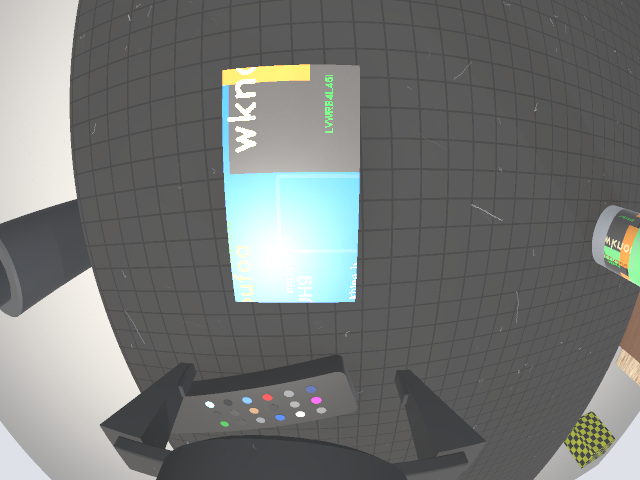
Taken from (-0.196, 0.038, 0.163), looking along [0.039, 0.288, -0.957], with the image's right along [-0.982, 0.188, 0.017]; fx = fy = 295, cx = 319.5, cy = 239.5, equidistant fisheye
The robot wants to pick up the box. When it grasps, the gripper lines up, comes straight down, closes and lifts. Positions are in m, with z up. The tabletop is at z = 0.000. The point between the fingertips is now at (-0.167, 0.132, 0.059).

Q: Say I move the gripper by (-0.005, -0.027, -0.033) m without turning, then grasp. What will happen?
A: The fingers miss it, and close on air.

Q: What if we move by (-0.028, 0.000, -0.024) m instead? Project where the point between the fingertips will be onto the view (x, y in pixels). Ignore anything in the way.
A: (348, 338)

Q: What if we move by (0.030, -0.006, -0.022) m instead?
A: (238, 346)

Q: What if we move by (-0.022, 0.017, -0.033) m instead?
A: (339, 353)

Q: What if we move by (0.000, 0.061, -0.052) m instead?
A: (317, 387)

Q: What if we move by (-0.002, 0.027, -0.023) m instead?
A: (310, 382)

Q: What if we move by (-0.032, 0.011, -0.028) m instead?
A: (356, 348)
